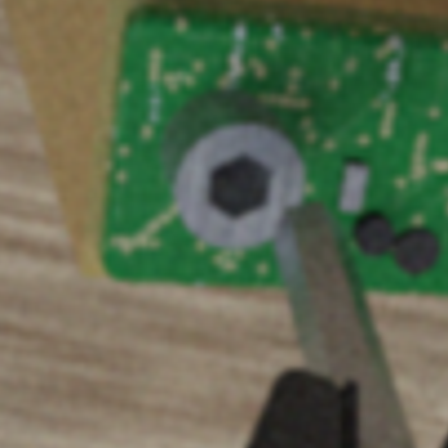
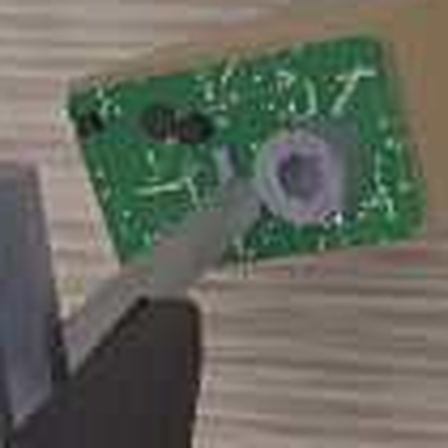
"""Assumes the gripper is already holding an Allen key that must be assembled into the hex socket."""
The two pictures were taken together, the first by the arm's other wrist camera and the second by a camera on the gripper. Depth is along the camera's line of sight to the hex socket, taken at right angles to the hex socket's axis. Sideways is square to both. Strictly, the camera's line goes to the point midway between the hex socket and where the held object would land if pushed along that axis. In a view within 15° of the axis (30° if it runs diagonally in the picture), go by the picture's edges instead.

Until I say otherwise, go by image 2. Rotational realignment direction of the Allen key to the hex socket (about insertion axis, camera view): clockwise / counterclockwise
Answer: counterclockwise

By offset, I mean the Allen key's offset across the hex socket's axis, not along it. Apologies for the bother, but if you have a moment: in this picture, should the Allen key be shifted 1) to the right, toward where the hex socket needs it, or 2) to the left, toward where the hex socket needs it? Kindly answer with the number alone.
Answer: 1

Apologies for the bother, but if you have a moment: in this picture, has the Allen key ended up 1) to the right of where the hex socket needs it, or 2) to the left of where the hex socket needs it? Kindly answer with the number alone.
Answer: 2

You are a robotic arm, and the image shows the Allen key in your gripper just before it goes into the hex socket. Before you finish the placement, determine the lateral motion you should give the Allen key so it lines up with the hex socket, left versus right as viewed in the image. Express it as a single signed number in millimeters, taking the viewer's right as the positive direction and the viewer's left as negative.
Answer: +6.2 mm

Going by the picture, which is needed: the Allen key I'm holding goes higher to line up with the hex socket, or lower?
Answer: higher

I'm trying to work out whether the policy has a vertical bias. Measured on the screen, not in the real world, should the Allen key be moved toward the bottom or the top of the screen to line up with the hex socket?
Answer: Top

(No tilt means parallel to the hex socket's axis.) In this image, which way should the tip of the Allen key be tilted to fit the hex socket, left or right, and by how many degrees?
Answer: Right, 8 degrees

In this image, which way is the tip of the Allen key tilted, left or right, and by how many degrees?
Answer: Left, 8 degrees
